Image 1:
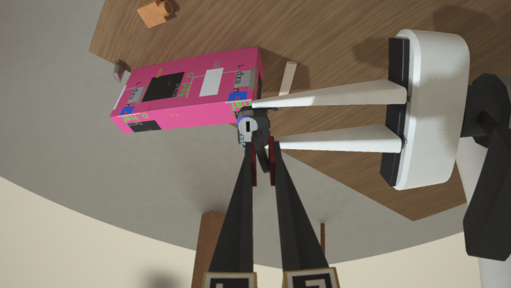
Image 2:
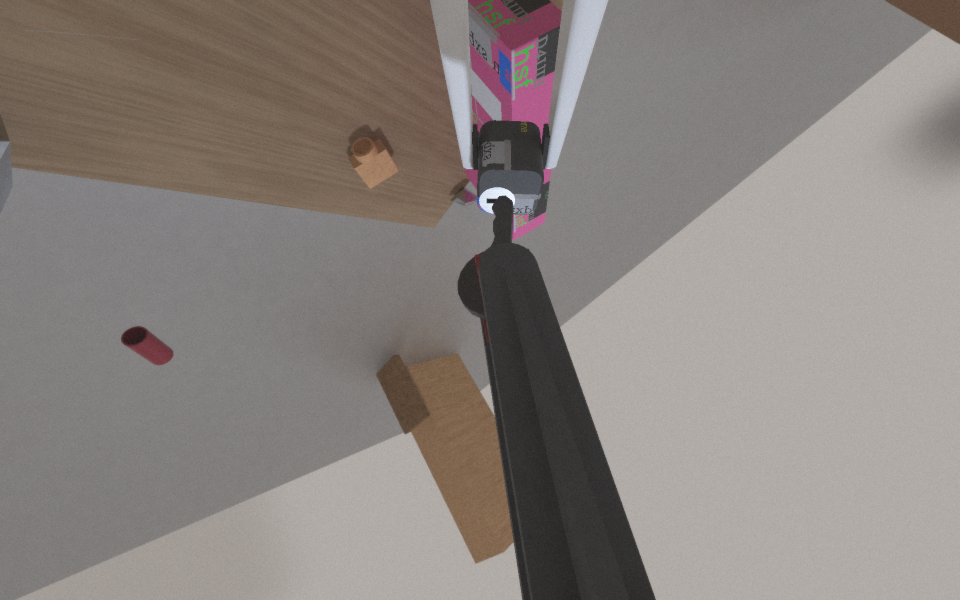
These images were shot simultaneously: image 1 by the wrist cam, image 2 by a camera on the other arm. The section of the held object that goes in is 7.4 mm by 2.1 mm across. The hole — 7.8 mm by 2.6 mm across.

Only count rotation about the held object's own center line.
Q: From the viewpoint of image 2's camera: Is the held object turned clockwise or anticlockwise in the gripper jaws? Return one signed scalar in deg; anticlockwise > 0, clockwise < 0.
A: 16

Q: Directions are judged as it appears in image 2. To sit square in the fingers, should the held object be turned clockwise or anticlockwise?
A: clockwise

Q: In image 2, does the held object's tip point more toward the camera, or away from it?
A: away

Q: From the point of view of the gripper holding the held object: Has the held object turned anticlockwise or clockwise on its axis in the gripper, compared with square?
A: anticlockwise
